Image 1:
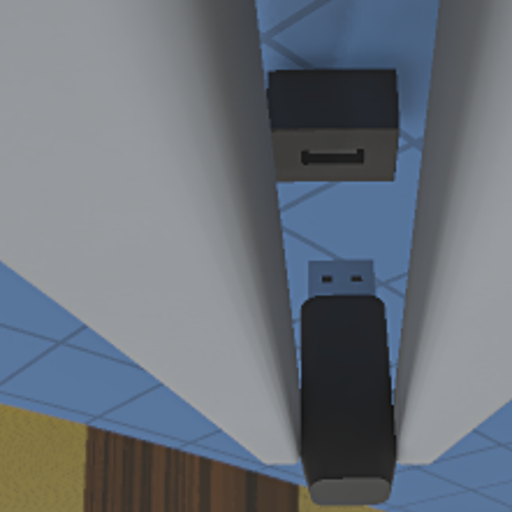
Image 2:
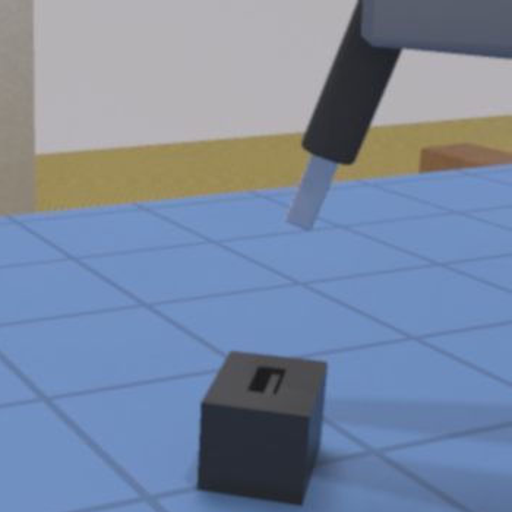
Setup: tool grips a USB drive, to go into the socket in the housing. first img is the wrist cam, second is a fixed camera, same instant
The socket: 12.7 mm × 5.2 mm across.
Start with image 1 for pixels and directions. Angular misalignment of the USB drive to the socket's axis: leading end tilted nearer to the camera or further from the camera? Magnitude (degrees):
17° further
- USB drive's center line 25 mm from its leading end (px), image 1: (345, 364)
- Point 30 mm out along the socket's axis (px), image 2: (278, 214)
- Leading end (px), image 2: (301, 217)
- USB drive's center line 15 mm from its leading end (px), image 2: (336, 133)
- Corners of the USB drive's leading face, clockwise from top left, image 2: (293, 204), (318, 213), (310, 231), (283, 221)
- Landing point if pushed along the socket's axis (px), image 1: (338, 144)
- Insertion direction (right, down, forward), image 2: [0.01, 0.94, 0.35]
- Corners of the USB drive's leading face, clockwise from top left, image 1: (307, 260), (373, 258), (373, 275), (308, 277)
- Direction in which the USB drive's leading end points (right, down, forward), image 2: [-0.27, 0.86, 0.44]
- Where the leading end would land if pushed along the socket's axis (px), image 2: (289, 384)
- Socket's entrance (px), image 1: (333, 156)
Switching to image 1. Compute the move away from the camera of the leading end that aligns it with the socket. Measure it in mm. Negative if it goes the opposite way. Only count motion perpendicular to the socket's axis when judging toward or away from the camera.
4.0
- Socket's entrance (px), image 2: (267, 379)
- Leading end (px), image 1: (341, 267)
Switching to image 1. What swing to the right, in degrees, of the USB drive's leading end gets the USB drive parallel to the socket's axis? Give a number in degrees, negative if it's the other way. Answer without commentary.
1
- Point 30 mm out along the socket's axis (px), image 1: (335, 278)
